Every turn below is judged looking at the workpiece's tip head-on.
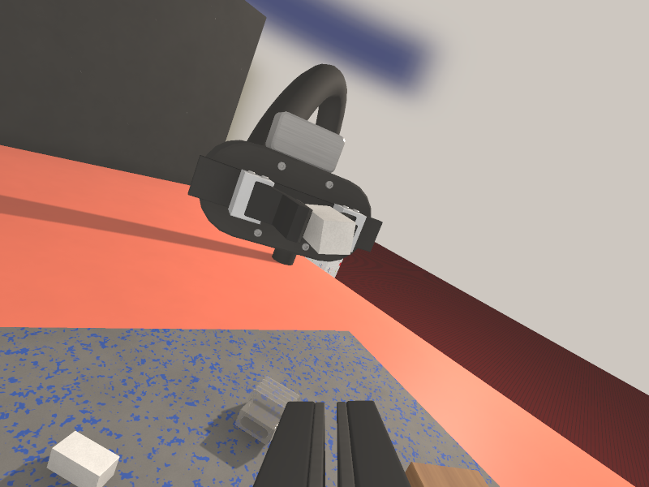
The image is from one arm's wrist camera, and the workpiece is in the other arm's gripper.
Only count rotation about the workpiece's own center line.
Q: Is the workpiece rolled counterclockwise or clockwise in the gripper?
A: counterclockwise

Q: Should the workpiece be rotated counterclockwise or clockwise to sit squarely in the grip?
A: clockwise
